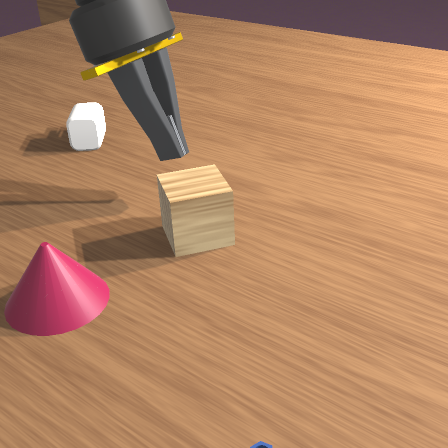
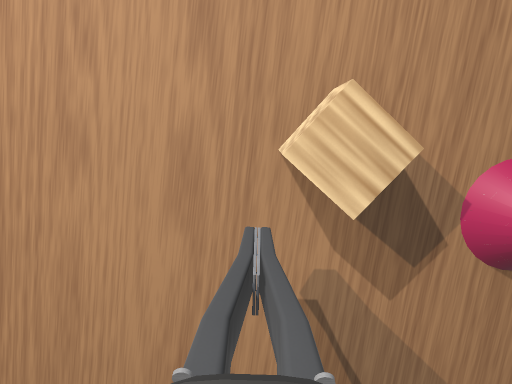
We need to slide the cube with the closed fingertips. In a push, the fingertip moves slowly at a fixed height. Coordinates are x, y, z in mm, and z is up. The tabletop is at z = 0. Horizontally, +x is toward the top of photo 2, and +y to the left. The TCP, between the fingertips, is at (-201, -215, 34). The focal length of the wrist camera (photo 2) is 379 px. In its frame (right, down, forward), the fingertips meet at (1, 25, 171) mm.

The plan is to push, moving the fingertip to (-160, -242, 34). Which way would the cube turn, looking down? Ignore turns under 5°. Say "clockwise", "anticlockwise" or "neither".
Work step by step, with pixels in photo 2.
The push goes from (257, 246) to (318, 154).
In photo 2, it goes mostly up.
The center of mass is at (342, 148). Projected to the push's height, it's at (349, 150).
The push's line passes left of the center of mass.
Pushing up, left of the center of mass, turns it clockwise.
Answer: clockwise
